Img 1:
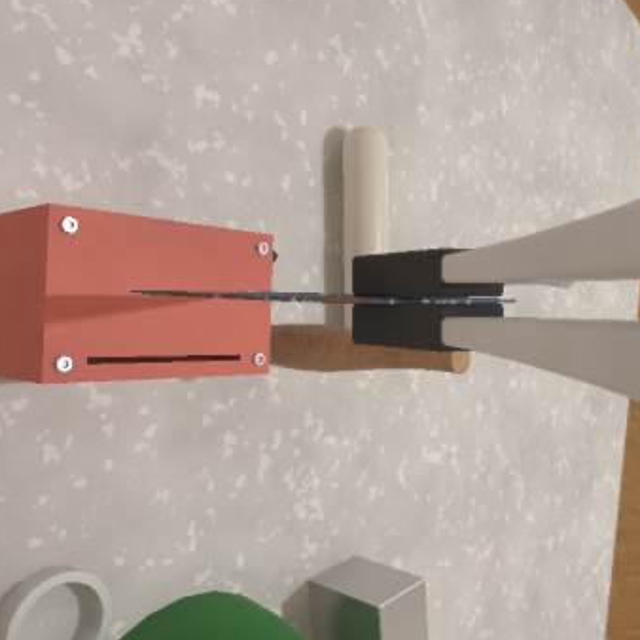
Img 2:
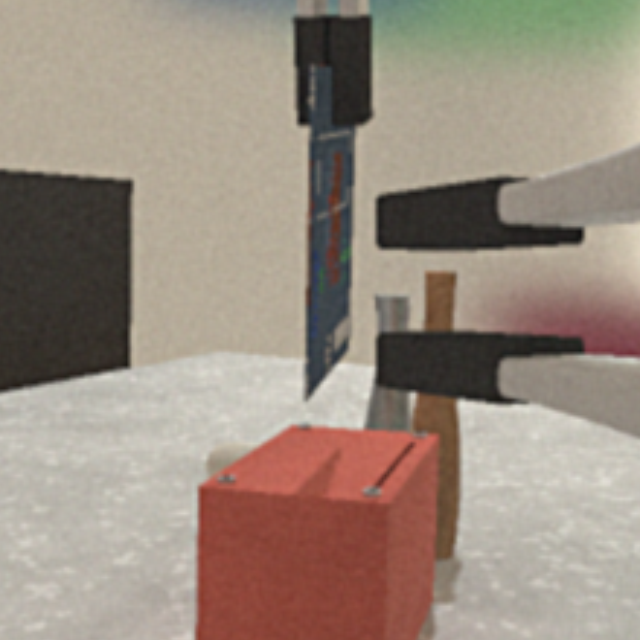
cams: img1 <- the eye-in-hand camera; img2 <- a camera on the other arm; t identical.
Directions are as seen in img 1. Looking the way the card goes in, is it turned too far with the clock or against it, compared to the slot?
Against it
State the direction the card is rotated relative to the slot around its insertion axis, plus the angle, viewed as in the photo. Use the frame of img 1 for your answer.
counterclockwise, 2°
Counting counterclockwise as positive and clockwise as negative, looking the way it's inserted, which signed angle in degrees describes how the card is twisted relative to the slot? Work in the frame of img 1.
2°
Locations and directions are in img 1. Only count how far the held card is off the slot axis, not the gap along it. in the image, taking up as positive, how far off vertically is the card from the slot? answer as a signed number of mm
+20.6 mm
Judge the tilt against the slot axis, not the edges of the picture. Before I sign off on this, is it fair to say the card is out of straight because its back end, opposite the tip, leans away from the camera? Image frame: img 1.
No
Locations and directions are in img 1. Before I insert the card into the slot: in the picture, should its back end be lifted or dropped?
Lifted
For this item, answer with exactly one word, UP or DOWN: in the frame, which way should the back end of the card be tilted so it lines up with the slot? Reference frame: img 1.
UP
